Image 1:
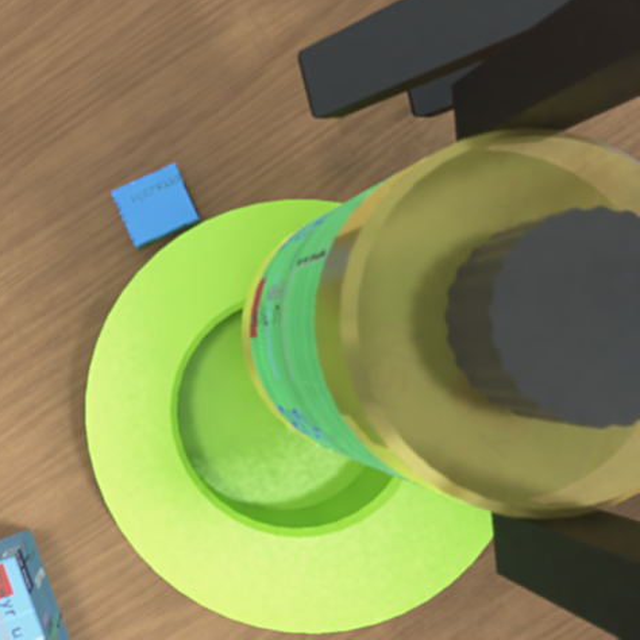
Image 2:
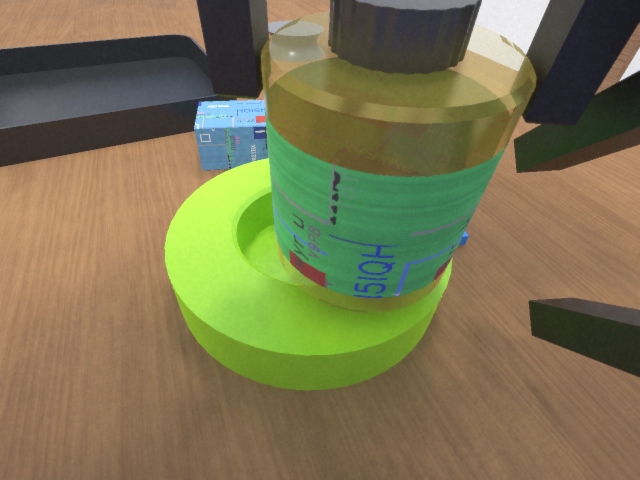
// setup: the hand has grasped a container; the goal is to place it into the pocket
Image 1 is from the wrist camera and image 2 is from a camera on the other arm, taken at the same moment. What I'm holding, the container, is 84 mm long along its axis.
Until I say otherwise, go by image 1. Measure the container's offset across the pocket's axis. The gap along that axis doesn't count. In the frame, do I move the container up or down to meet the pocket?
down

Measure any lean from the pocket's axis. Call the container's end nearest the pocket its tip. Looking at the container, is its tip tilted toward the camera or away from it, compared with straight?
toward

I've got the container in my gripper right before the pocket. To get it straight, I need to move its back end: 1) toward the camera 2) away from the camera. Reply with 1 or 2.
1

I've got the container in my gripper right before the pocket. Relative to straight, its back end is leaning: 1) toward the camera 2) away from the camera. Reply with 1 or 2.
2

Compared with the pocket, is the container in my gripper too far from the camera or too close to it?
It's too far from the camera.
